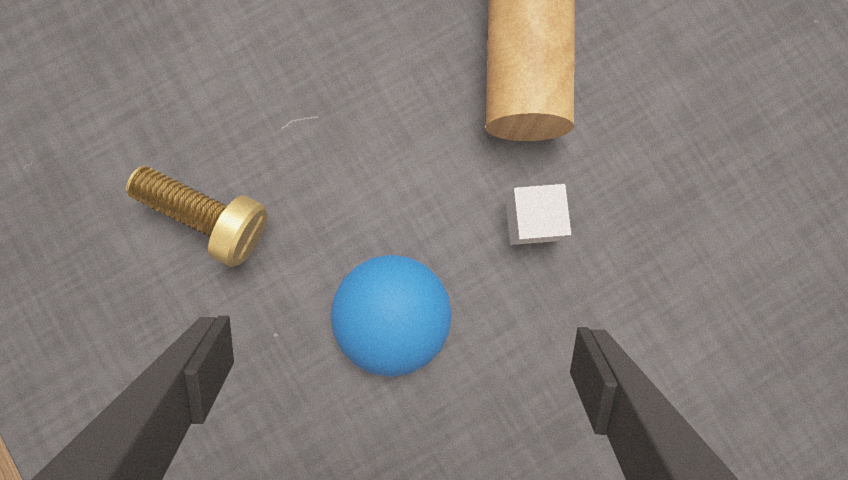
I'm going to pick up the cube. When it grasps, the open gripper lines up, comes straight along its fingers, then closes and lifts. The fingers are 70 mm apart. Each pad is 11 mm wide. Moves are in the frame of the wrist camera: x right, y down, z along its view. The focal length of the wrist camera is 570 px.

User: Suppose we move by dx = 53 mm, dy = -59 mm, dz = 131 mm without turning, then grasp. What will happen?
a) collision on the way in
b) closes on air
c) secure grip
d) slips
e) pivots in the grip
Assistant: b
